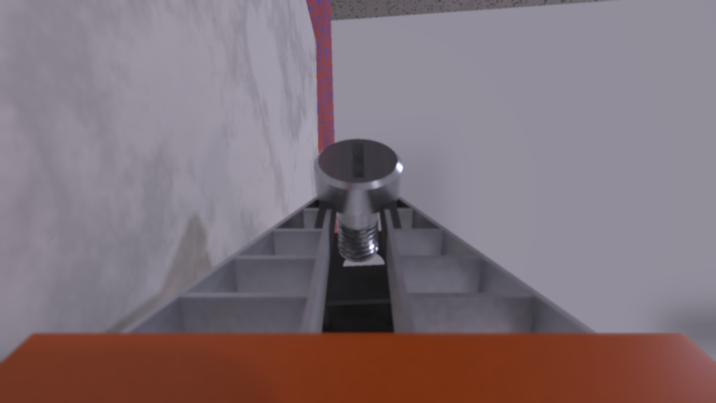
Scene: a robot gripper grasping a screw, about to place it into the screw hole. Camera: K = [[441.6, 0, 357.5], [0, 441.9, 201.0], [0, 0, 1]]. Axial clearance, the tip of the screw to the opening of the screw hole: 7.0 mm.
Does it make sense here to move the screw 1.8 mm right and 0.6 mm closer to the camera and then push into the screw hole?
Not yet. Tilt the screw's tail end 4° left, pivoting on its leading end. Then make that move, and guide it straight in.
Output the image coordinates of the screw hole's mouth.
(363, 262)
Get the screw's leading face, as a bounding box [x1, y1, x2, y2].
[340, 236, 375, 262]
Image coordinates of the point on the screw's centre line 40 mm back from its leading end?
(358, 166)
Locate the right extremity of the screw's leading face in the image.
(375, 248)
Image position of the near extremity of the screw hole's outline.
(365, 277)
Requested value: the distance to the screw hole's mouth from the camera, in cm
18.2 cm
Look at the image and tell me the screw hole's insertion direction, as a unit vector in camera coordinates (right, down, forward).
[0.07, 0.79, 0.62]
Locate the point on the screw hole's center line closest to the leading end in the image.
(362, 249)
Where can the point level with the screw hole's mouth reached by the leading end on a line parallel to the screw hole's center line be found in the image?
(359, 261)
